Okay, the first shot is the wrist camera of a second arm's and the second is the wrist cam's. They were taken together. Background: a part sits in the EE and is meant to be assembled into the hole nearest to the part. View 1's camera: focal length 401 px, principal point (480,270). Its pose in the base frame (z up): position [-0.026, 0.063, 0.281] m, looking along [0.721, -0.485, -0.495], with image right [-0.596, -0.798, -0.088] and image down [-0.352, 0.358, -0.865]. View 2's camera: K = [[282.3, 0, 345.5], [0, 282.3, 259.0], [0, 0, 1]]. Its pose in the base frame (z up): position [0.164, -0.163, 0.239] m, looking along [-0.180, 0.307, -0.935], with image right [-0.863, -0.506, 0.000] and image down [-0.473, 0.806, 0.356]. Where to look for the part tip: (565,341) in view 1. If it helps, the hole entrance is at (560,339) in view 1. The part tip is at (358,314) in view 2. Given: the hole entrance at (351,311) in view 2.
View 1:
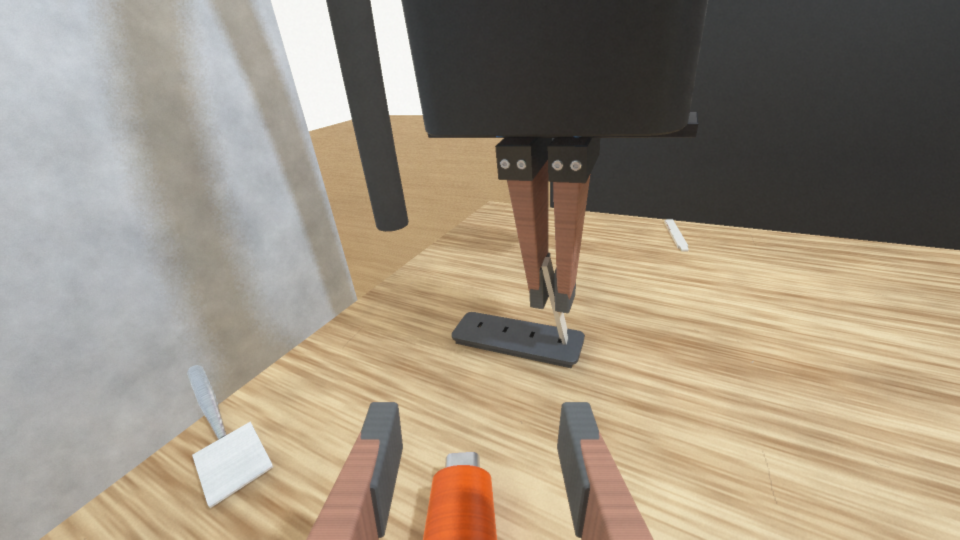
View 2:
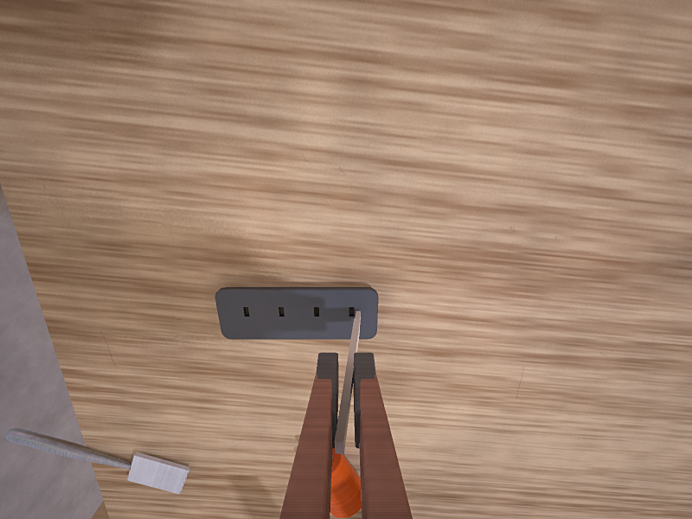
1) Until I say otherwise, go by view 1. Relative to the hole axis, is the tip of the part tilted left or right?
Right

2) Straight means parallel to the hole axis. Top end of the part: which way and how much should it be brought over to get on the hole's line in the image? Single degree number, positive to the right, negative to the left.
10°

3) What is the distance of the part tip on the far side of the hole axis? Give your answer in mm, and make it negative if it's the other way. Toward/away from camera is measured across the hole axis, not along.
-2

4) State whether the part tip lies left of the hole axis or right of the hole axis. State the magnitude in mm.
Right, 3 mm

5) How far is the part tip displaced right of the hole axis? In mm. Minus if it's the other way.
3

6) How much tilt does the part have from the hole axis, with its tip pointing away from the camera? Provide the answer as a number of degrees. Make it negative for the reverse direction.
9

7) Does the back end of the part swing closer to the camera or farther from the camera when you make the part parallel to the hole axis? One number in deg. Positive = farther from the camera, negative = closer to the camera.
9

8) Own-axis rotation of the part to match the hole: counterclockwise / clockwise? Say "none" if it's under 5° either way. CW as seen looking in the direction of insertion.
none
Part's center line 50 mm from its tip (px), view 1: (551,285)
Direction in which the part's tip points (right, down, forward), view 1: [0.28, 0.76, 0.58]
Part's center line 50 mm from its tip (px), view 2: (346,399)
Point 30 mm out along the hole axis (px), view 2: (352,346)
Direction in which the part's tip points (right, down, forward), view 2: [0.14, -0.52, 0.84]
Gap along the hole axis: 1 mm
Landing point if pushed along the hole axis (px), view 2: (358,314)
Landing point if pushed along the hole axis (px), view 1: (565,342)
